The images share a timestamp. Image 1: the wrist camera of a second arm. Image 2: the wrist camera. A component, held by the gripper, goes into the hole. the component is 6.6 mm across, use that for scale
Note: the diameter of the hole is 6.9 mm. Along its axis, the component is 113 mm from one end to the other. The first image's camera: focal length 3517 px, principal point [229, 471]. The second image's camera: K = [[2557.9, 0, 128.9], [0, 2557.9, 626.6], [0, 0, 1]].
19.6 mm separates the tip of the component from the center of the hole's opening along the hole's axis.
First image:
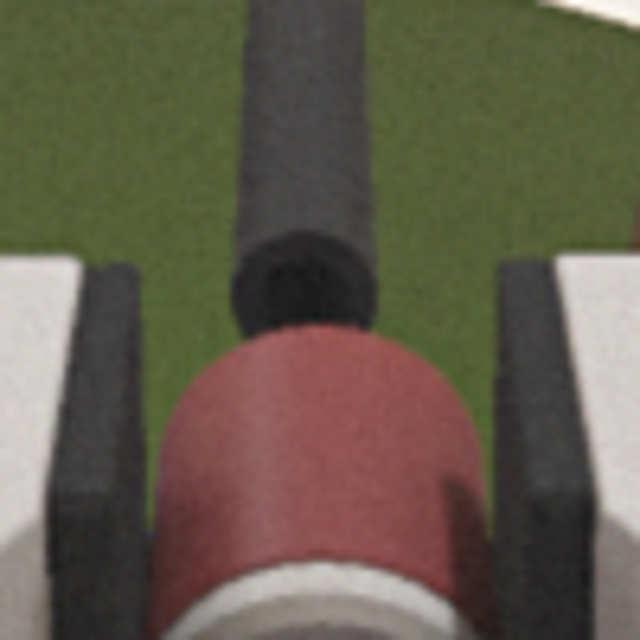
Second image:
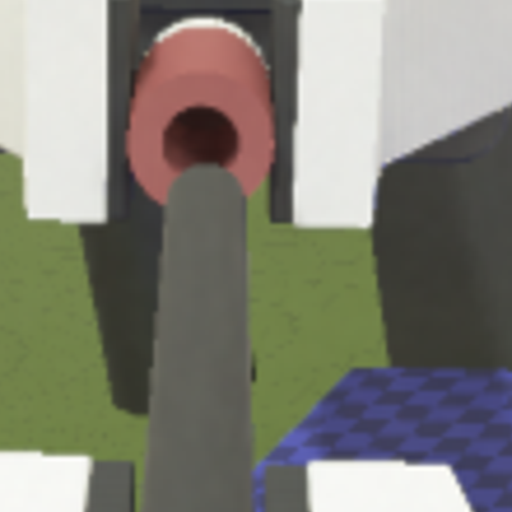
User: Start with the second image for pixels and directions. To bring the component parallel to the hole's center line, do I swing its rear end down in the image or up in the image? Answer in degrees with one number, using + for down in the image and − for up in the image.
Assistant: 0
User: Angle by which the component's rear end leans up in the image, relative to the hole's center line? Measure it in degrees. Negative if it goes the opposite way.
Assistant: 0
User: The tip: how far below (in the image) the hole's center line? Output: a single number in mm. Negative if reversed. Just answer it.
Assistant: 0.1
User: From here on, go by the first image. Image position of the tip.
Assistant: [304, 300]
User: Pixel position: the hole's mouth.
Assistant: [319, 478]
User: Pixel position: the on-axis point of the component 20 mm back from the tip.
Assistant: [304, 153]
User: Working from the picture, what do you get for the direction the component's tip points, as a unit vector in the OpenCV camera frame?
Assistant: [-0.02, 0.41, -0.91]
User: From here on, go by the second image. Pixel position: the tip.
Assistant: [206, 203]
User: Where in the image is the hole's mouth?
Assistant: [200, 144]
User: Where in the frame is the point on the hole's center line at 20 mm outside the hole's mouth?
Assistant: [198, 203]
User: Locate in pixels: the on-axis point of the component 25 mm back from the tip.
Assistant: [203, 294]
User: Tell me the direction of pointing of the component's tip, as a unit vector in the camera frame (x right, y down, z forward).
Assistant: [0.03, -0.41, 0.91]
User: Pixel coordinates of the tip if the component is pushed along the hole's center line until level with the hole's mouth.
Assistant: [207, 145]
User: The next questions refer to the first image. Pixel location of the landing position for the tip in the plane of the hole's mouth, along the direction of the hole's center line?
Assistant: [304, 481]
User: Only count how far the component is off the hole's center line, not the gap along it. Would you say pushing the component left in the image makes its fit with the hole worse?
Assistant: Yes
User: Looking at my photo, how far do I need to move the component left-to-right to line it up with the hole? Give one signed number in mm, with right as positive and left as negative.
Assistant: +0.6 mm
